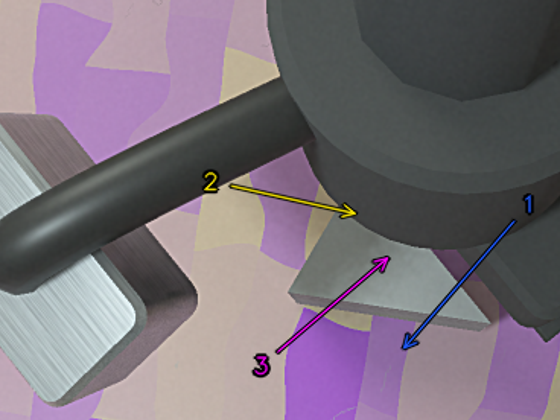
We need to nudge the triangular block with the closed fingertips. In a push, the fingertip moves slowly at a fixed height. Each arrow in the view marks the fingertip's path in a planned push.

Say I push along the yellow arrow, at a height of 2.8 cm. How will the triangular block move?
It slides, and turns clockwise by about 15° (seen from above).
